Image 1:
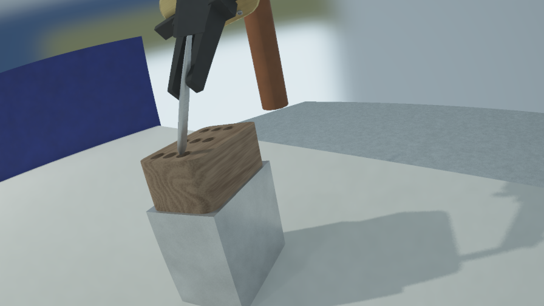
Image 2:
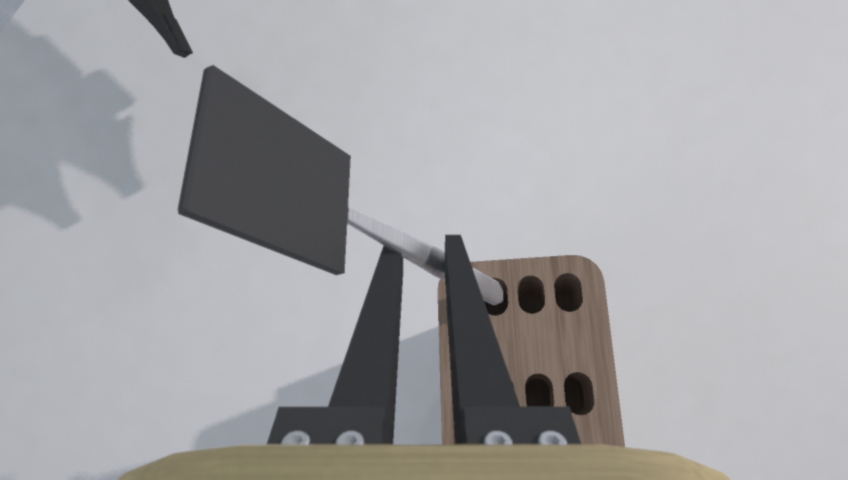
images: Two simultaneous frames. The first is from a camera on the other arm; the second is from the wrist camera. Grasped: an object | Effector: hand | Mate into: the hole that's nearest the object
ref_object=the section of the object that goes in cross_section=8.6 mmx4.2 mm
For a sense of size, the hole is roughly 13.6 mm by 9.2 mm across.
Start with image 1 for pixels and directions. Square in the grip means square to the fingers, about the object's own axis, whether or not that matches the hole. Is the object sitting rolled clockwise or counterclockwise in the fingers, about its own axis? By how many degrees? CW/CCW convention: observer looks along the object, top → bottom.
0°
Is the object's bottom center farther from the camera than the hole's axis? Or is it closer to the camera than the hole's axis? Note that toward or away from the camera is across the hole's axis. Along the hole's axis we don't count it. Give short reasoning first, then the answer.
Bottom at (181, 152), hole at (184, 154)
Gap along the axis ≈ 1.1 mm
Pushed straight in, it lands at (182, 154)
Its miss has a component of 0.4 px farther from the camera
Scale that way ≈ 0.34 px/mm
Offset = 0.4 / 0.34 = 1.2 mm
Answer: Farther
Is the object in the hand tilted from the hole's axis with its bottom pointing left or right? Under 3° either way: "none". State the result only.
Left
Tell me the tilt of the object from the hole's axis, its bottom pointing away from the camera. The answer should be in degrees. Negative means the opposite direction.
19
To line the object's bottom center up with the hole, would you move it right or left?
Right
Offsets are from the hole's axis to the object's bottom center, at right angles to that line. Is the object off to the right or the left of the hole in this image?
The left
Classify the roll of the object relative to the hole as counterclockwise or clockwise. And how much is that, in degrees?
Counterclockwise, 1°
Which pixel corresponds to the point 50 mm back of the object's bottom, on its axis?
(185, 83)
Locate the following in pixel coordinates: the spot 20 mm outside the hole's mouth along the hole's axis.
(177, 126)
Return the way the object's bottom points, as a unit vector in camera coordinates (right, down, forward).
[-0.17, 0.85, 0.49]
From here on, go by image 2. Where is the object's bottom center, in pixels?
(499, 295)
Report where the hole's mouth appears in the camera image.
(494, 296)
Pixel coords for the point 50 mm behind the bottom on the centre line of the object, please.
(419, 253)
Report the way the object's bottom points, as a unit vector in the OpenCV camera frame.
[0.55, 0.32, 0.77]
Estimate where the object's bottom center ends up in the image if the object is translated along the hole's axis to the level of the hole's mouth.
(499, 296)
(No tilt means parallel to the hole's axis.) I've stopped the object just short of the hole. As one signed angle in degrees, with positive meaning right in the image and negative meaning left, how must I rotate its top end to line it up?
23°
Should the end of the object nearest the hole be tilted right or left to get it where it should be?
left
